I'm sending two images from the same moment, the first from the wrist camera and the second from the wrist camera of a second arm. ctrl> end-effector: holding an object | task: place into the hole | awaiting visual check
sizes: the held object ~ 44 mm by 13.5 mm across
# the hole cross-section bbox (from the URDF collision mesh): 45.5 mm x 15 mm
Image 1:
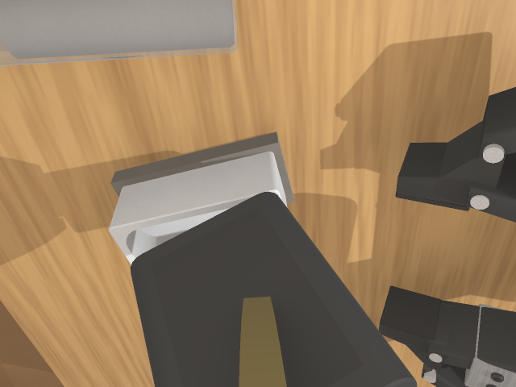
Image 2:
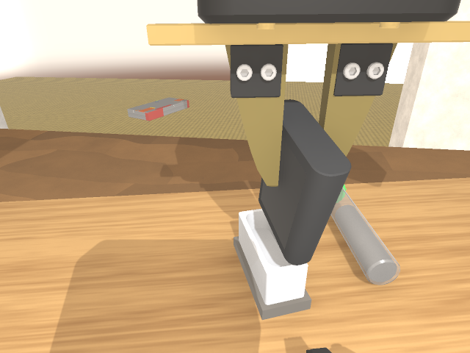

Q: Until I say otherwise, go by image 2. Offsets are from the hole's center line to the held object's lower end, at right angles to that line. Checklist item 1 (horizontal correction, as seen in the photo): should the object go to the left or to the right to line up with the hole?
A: Left

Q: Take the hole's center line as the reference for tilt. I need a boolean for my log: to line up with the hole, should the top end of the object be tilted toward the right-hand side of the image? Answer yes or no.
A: no

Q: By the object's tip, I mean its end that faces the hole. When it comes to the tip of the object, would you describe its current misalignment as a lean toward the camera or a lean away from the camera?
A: Away

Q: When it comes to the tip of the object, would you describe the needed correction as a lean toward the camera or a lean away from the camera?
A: Toward

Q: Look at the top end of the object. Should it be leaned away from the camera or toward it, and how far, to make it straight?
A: Away from the camera, 18 degrees

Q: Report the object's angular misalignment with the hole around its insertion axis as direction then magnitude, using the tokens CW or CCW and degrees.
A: CCW 3

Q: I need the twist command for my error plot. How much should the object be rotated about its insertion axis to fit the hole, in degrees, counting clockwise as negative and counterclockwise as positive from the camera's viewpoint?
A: -3°

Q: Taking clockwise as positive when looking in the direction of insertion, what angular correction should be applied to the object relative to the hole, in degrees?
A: 3°

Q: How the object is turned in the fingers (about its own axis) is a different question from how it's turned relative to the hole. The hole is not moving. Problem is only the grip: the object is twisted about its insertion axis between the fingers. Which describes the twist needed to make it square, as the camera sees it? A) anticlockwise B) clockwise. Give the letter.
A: B

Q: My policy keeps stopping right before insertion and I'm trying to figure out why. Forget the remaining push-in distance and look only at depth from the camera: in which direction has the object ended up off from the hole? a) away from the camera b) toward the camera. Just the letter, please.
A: b

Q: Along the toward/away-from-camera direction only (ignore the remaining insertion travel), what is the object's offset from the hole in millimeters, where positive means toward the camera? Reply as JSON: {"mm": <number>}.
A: {"mm": 1.9}

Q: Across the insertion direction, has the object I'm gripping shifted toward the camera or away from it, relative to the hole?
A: It has shifted toward the camera.
